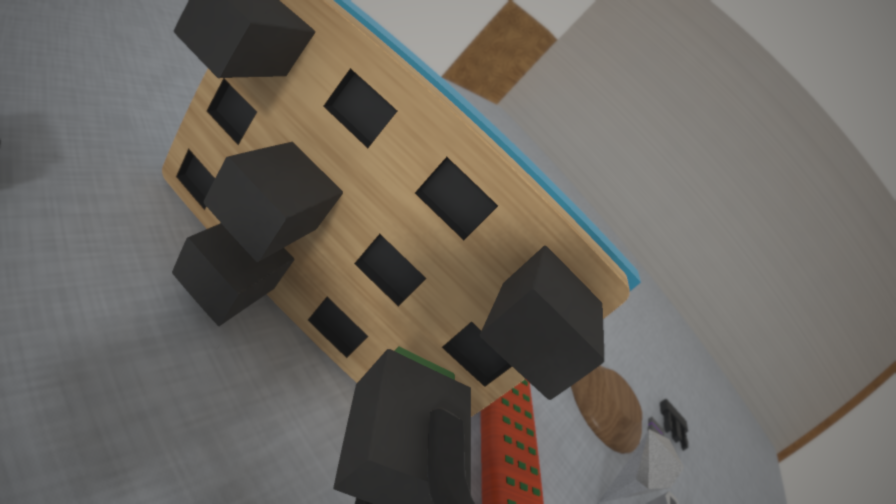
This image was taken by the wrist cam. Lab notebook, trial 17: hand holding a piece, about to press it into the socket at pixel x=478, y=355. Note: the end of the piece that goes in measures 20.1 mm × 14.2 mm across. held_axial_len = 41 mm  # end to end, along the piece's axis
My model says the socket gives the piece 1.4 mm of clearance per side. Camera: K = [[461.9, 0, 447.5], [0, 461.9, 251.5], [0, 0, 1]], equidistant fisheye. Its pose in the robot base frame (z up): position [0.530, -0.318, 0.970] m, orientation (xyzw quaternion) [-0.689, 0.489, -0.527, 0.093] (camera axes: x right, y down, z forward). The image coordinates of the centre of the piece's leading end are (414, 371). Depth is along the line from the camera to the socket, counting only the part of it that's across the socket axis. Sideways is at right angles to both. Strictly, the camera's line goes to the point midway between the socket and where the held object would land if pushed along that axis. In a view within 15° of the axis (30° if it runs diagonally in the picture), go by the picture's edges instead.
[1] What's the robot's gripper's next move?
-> Swing the piece's back end 18° left and 8° toward the camera, pivoting on its tip. Twist it 5° clockwise, as seen from its back end. Move the piece 16.2 mm right and 5.5 mm away from the camera. Then slide it straight in.

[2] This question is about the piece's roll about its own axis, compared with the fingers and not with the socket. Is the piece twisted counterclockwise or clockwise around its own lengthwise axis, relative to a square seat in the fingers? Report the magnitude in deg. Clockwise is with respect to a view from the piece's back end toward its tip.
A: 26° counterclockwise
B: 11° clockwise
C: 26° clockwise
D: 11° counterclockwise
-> D

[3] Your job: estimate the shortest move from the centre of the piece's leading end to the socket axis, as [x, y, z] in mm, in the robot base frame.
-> [-6.9, -15.7, 0.0]

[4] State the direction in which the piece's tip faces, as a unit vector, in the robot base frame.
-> [1.00, -0.07, 0.02]

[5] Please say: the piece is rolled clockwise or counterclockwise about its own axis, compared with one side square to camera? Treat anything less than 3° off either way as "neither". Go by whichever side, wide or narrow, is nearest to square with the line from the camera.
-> clockwise

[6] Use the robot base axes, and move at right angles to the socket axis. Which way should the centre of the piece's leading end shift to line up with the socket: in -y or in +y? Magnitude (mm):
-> 15.7 mm -y

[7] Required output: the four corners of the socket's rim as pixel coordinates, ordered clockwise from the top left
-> (441, 347), (471, 321), (516, 363), (484, 387)

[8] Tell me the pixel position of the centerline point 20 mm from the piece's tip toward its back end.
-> (408, 425)

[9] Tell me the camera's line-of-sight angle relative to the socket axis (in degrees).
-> 34

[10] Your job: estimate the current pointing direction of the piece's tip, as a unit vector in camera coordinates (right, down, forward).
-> [0.04, -0.55, 0.83]

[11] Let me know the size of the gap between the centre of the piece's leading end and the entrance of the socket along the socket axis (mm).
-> 31.9

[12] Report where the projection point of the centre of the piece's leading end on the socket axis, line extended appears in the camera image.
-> (455, 408)

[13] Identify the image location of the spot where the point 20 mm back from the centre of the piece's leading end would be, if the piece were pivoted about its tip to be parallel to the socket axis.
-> (389, 411)
